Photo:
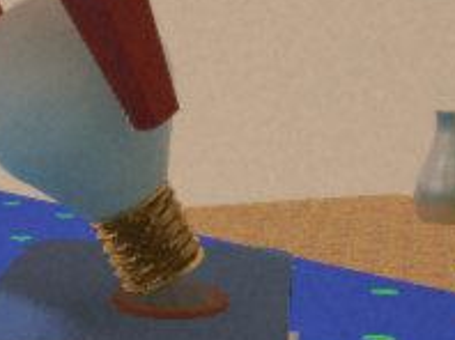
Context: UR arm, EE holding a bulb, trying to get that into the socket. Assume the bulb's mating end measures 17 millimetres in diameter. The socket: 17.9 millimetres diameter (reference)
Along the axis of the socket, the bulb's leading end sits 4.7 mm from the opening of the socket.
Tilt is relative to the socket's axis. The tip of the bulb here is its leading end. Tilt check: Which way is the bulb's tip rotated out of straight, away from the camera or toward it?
The tip is rotated 8° away from the camera.

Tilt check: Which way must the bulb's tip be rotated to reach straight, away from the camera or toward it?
The tip must be rotated 8° toward the camera.

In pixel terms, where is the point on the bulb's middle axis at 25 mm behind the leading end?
(106, 157)

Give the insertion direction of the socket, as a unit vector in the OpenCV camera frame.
[0.01, 0.94, 0.34]

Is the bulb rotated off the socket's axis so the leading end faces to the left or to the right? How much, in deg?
Right, 27°

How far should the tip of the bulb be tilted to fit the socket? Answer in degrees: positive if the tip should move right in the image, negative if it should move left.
-27°

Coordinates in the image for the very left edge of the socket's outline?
(123, 294)

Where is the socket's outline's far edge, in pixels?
(170, 283)

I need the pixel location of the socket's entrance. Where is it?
(170, 295)

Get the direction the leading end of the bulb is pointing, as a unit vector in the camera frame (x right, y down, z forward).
[0.48, 0.80, 0.37]

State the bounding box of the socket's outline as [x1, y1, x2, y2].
[123, 283, 217, 308]

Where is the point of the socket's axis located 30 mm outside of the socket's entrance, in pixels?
(175, 137)

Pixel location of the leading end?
(165, 272)

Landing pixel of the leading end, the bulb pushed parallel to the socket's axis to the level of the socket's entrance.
(164, 296)

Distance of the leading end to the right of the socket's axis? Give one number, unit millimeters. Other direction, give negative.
-1.0

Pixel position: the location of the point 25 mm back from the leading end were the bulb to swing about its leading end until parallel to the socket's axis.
(169, 139)

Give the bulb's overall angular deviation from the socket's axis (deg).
28°
